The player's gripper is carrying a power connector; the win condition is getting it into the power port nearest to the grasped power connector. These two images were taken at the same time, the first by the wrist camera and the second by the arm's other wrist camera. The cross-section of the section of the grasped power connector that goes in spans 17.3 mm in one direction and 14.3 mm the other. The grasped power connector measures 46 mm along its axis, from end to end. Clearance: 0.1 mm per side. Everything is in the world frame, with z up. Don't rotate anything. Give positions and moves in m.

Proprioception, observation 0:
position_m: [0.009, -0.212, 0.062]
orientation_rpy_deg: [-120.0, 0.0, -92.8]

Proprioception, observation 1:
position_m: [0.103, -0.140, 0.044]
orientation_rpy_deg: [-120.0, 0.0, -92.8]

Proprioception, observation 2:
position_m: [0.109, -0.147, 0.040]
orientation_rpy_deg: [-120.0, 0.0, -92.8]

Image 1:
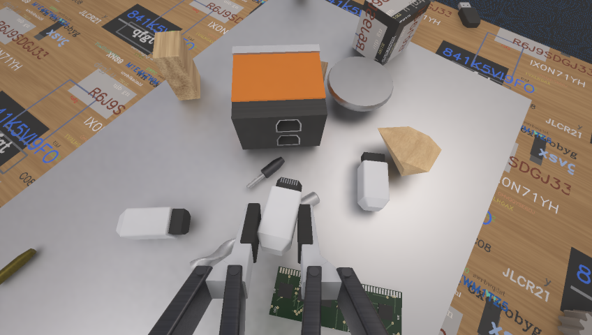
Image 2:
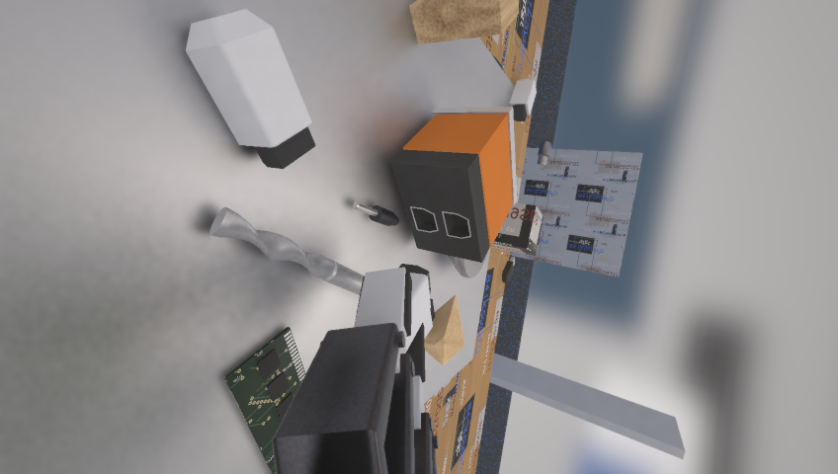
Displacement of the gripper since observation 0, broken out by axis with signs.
[0.100, 0.065, -0.022]
